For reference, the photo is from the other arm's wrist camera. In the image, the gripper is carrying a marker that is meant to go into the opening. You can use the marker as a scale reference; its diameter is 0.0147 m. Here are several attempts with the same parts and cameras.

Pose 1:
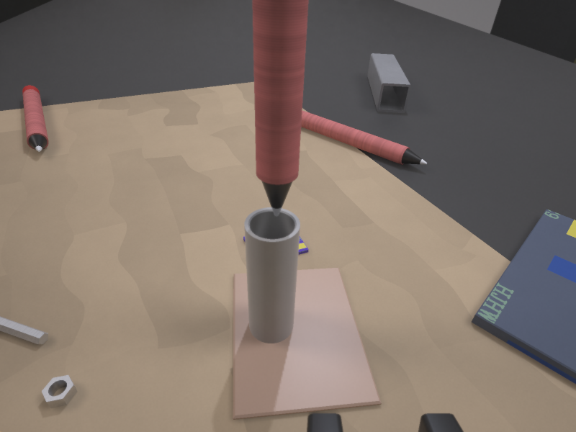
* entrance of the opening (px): [272, 223]
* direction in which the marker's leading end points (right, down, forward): [-0.03, 0.80, 0.60]

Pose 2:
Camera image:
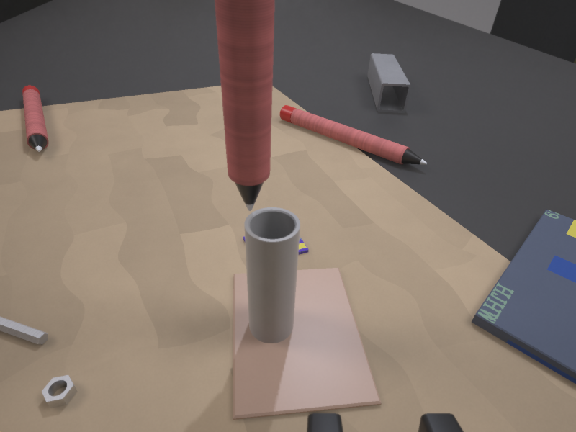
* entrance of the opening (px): [272, 223]
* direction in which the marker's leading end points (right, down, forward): [-0.06, 0.70, 0.71]

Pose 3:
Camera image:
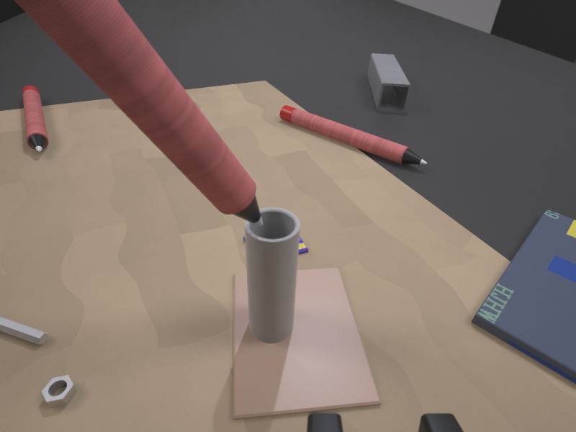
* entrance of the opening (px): [272, 223]
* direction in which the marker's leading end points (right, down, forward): [0.39, 0.53, 0.75]

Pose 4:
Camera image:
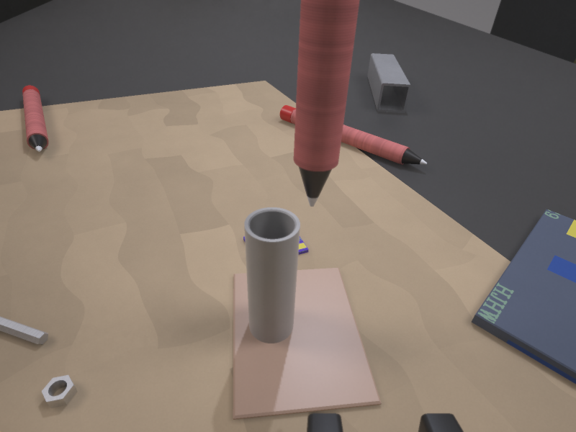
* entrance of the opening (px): [272, 223]
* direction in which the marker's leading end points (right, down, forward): [-0.03, 0.80, 0.60]

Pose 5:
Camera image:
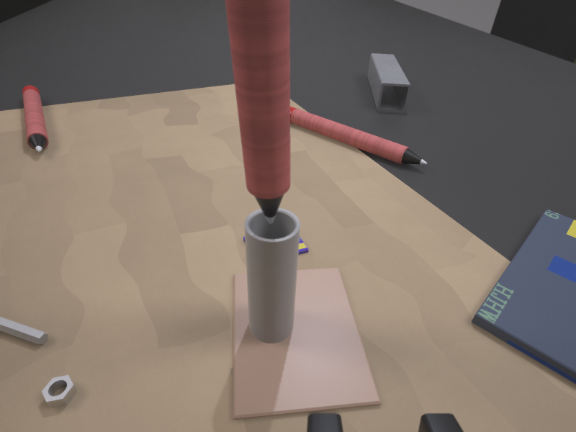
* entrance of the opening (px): [272, 223]
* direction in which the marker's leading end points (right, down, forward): [0.01, 0.71, 0.70]

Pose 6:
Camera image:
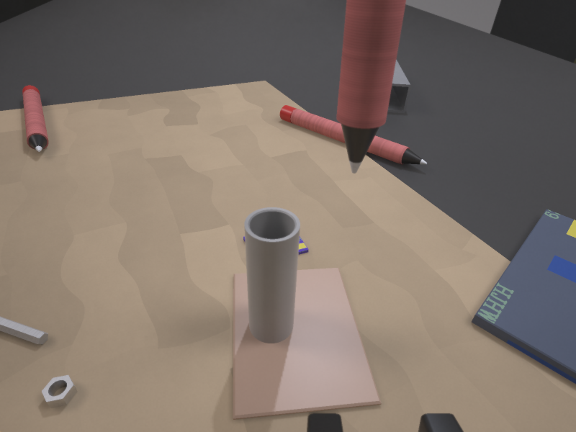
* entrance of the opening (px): [272, 223]
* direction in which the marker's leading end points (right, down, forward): [-0.01, 0.81, 0.58]

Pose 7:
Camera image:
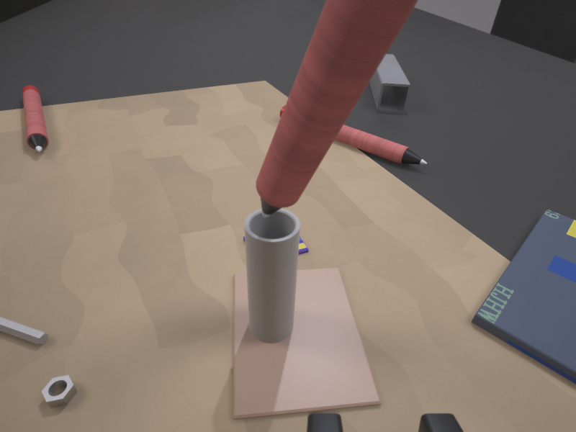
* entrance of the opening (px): [272, 223]
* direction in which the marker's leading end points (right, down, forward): [-0.29, 0.49, 0.82]
